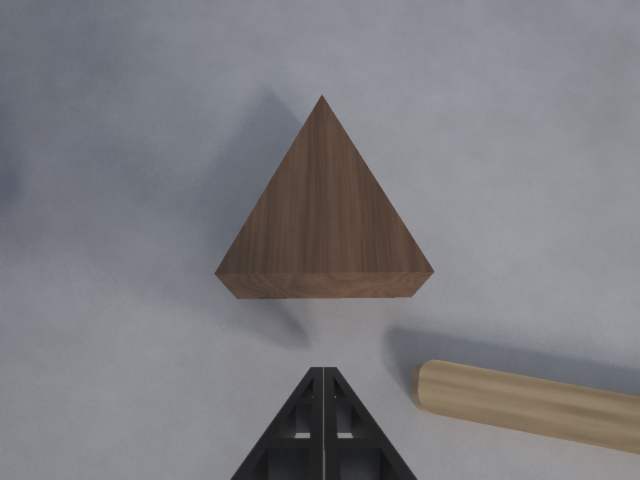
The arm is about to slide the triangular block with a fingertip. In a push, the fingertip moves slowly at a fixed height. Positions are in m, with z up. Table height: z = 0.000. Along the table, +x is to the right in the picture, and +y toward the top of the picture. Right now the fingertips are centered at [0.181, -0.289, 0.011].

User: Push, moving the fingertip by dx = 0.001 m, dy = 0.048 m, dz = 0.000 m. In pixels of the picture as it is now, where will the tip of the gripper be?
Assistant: [325, 250]

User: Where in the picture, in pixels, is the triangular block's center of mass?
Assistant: [323, 223]

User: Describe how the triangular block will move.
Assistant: It slides along with almost no turn.
